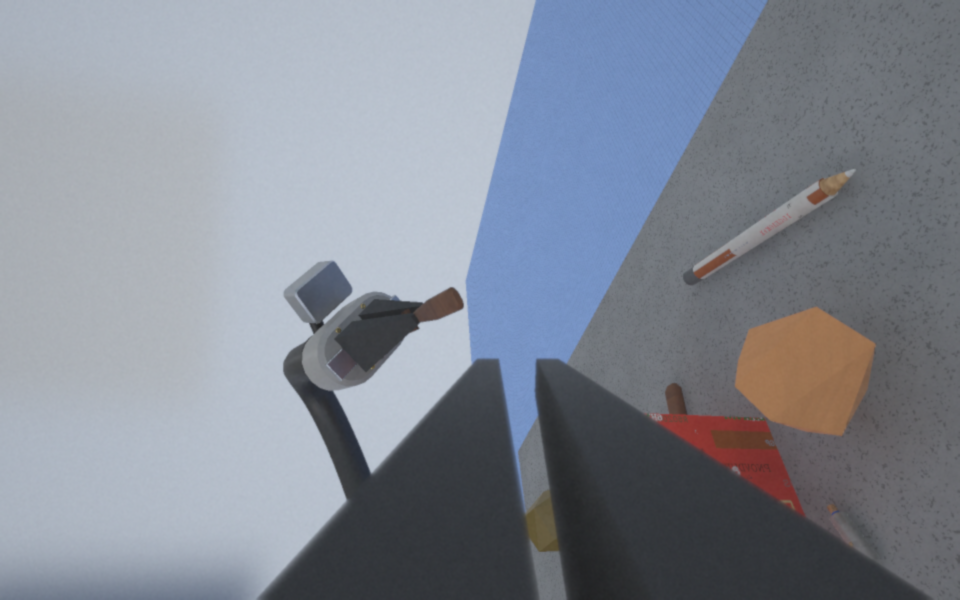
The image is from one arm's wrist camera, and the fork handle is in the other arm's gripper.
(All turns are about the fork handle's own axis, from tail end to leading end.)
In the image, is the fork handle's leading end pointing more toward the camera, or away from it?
toward
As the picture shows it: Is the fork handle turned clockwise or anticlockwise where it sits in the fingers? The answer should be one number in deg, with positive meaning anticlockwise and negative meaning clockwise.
-16.3
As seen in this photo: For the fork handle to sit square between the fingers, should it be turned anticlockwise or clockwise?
anticlockwise
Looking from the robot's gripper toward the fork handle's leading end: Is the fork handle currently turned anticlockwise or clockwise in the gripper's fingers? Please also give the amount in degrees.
16.3° anticlockwise
